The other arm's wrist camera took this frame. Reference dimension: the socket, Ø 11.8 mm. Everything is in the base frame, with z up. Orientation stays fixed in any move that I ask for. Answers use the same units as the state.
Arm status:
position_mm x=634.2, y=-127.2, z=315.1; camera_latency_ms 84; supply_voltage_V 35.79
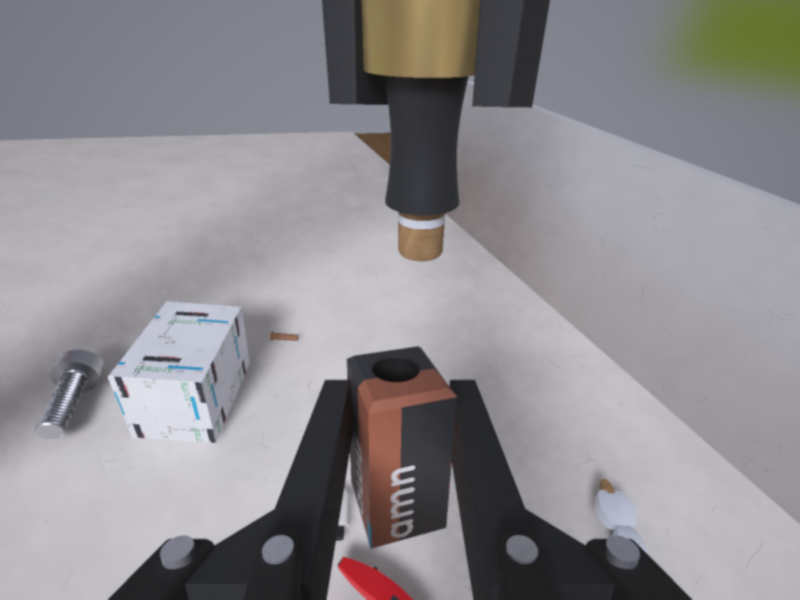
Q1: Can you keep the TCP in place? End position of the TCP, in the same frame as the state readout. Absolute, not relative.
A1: x=634.2, y=-127.2, z=315.1
